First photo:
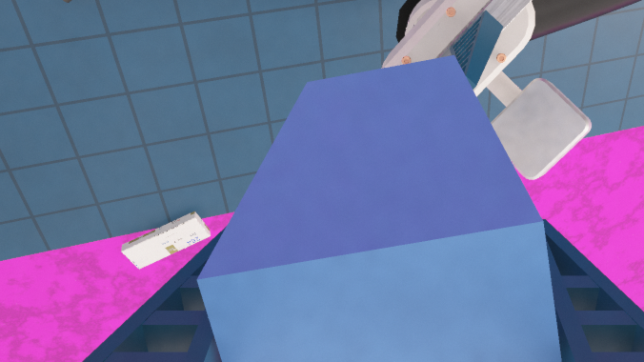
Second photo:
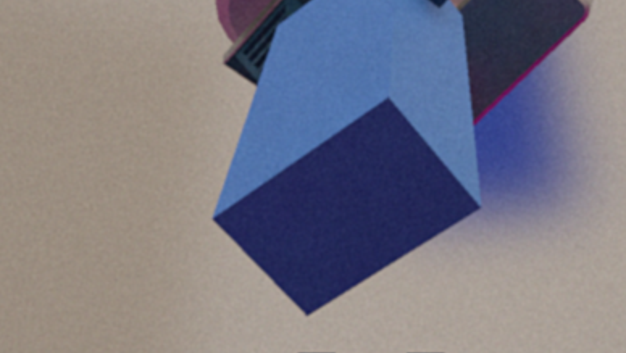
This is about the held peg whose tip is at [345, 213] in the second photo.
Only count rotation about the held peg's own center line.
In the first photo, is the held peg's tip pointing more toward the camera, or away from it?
Away
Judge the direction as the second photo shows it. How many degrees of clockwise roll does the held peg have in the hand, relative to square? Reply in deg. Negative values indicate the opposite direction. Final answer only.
+11
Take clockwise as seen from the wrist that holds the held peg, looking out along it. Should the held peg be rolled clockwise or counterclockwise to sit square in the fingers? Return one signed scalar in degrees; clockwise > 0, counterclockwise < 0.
+11
